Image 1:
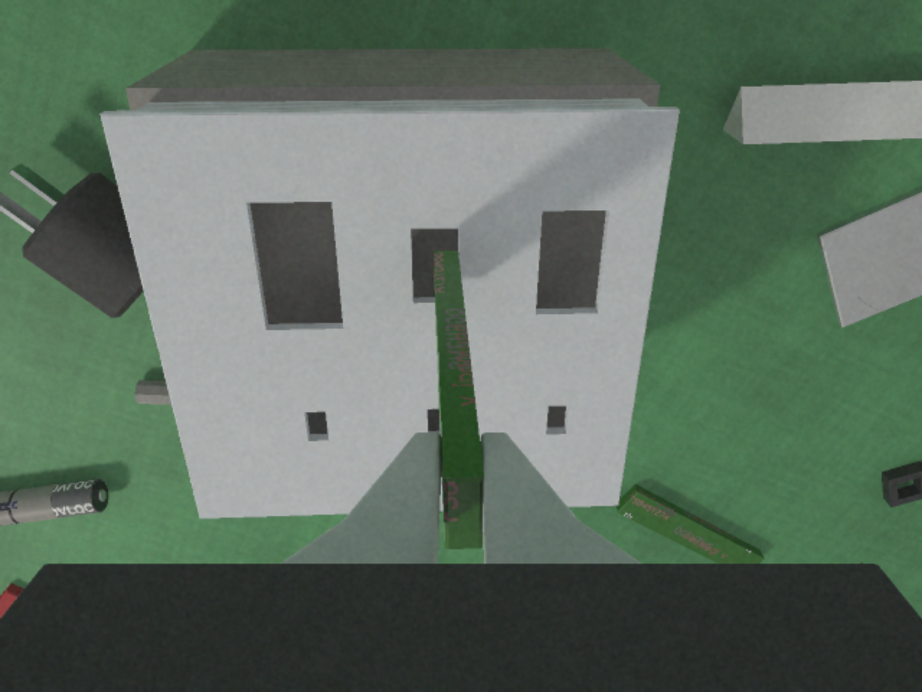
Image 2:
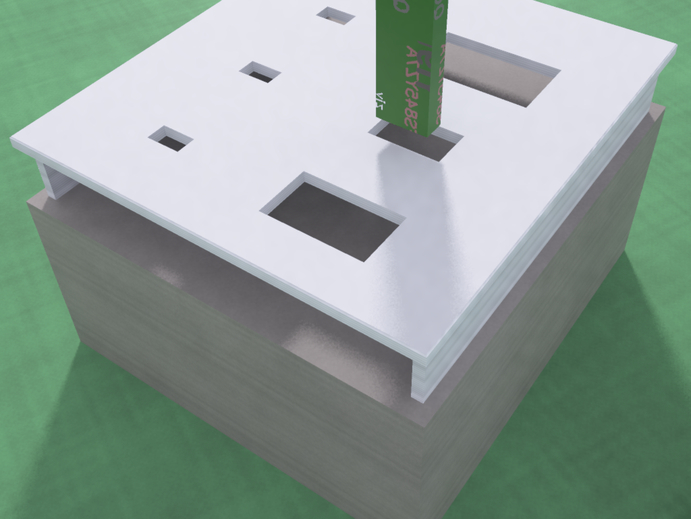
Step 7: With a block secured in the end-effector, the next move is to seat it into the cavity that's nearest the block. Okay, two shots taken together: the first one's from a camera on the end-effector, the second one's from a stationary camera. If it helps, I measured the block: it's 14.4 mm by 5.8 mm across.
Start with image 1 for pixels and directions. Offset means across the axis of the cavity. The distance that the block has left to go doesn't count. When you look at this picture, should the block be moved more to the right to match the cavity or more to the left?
left
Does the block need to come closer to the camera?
Yes.
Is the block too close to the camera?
No.
